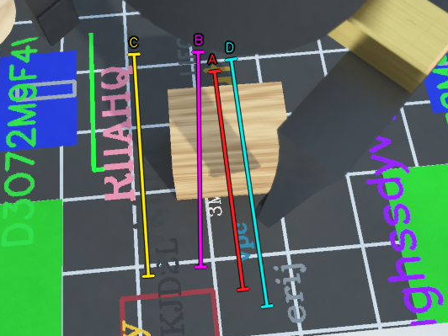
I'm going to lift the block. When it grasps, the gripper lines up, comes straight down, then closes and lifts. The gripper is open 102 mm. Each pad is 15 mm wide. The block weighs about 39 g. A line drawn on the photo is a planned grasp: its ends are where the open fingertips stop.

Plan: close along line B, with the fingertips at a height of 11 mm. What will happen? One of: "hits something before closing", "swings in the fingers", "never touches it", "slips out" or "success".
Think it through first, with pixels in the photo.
Open fingertips: (198, 52) and (200, 266)
Way in: clear.
The fingers overlap it by 29 mm from their tips.
Width at the pads: 35 mm
Once gripped, the pads press on it head-on.
Weight: about 39 g
Center of mass: (225, 144), 11 mm horizontally from the middle of where it's gripped
The pads can hold that.
Answer: success
